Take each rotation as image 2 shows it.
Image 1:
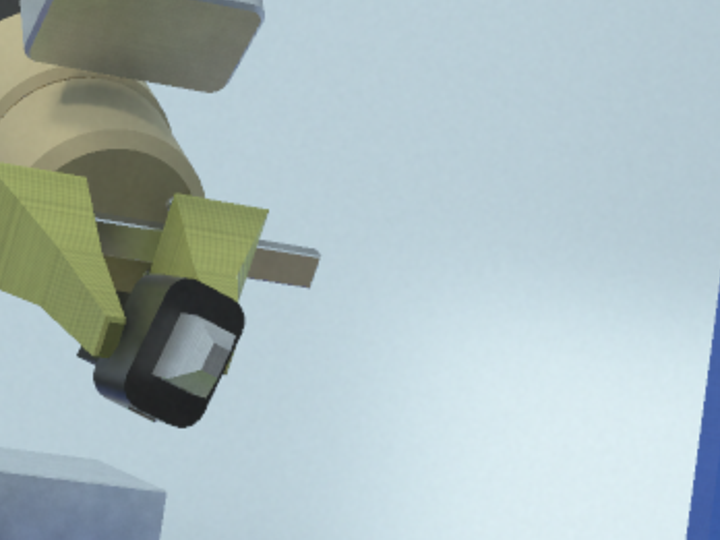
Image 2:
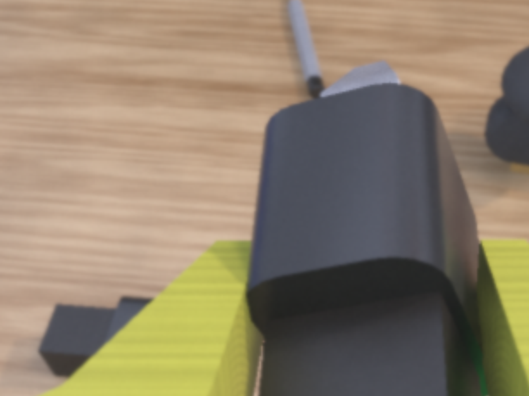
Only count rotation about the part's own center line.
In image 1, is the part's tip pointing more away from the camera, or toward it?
Toward
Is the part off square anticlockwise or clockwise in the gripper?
Anticlockwise
